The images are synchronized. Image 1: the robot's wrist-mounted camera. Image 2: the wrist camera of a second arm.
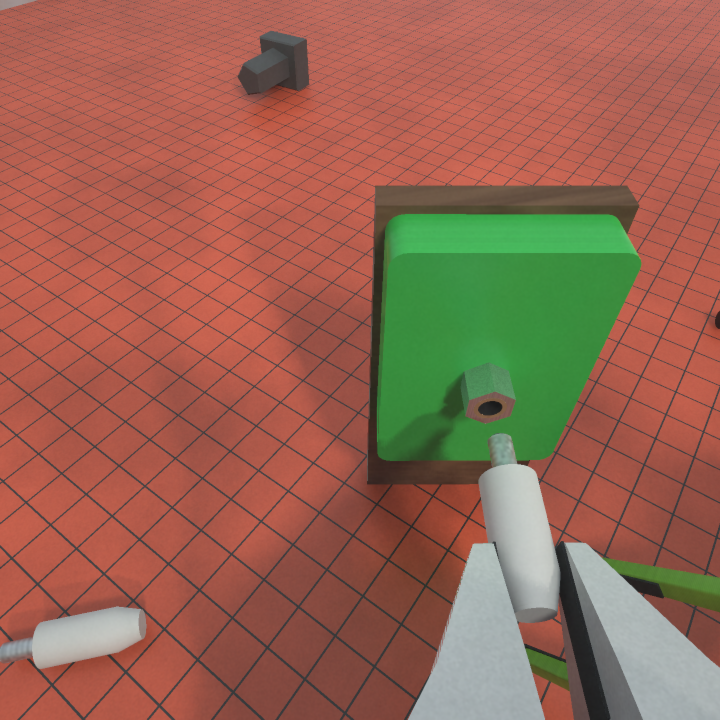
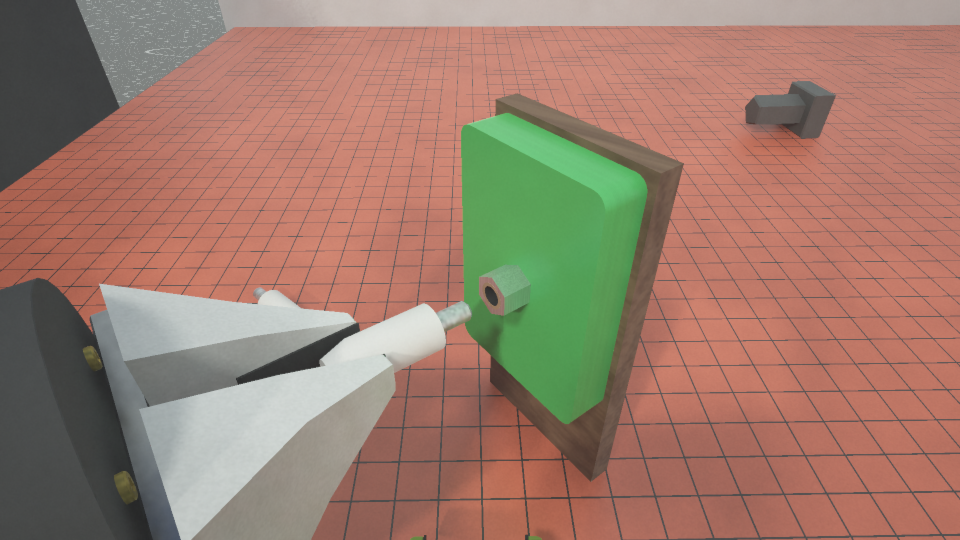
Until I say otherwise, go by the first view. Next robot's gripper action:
Shift the gripped object 0.6 mm left. Then slide it straight in.
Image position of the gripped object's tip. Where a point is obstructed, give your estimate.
(498, 437)
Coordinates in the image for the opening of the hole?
(490, 408)
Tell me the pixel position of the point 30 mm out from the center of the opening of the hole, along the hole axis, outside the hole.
(514, 525)
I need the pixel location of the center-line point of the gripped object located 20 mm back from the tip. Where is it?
(515, 518)
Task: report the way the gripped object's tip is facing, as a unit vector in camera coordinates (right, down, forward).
[0.00, -0.73, 0.68]
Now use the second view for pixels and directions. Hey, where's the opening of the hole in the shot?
(491, 296)
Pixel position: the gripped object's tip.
(467, 309)
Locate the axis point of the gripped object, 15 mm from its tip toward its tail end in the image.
(418, 332)
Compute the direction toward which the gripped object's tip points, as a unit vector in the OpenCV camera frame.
[0.80, -0.35, 0.48]
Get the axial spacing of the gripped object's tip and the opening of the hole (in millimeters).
8.5
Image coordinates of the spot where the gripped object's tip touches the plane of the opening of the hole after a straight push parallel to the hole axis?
(492, 297)
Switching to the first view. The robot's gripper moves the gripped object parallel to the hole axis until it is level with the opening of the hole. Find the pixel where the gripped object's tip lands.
(492, 408)
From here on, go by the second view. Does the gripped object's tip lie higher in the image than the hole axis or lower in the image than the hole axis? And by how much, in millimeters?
0.4 mm lower
